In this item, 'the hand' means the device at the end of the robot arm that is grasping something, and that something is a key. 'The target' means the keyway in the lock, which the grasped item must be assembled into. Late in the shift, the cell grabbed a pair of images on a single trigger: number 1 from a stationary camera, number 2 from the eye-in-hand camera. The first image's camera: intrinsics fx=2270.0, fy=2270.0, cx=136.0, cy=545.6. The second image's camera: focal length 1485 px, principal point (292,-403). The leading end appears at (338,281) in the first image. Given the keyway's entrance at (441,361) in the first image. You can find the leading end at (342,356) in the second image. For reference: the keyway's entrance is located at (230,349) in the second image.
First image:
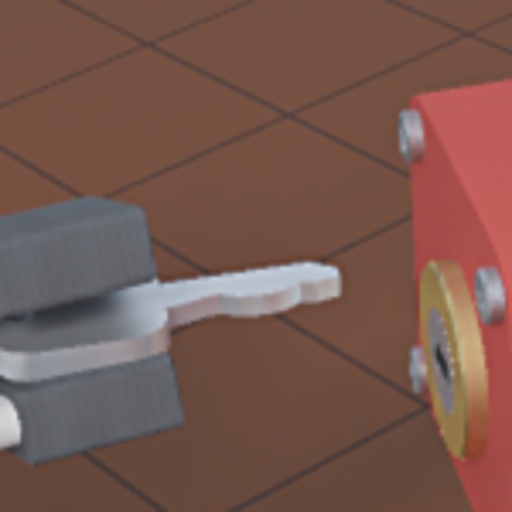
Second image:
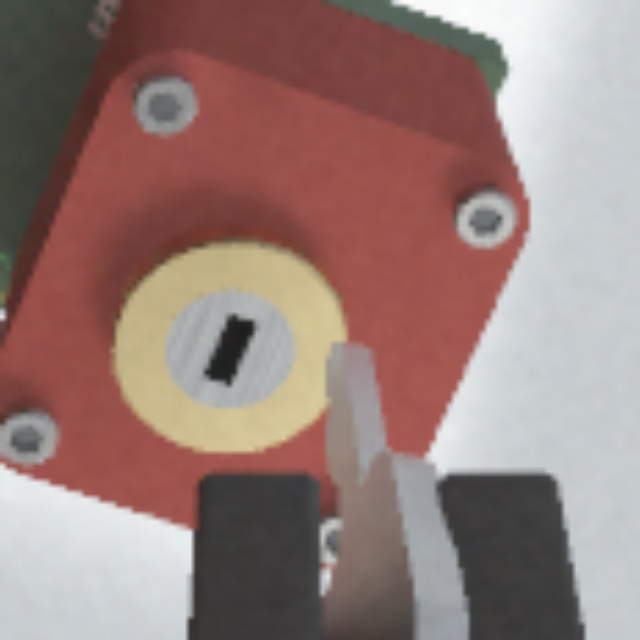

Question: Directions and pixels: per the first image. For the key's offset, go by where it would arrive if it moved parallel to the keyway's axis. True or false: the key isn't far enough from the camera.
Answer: False
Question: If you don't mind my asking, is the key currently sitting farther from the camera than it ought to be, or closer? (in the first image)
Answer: farther
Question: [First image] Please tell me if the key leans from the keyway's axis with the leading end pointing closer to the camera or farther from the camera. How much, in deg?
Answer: Farther, 1 deg
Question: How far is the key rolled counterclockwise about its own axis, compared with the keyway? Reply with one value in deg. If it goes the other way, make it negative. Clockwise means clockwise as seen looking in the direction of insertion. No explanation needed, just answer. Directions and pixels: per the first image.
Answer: 5
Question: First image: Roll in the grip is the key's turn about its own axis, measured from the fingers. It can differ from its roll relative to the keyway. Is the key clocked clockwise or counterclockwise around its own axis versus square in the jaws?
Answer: Clockwise
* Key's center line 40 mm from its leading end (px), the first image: (11,329)
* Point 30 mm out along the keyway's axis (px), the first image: (195,401)
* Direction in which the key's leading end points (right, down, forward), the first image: [0.99, -0.15, 0.04]
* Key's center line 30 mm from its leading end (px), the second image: (379,632)
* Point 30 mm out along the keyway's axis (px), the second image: (229,597)
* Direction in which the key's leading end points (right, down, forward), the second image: [-0.06, -0.17, 0.98]
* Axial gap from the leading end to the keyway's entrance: 10.2 mm
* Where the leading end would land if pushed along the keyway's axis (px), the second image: (334,288)
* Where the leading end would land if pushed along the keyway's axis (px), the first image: (421,268)
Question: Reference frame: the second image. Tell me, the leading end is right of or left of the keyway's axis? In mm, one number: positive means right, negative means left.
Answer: 10.7
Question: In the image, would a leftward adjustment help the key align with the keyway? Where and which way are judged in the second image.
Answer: Yes
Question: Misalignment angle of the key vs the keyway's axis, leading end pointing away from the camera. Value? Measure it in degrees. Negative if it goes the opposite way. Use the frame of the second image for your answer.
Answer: 0
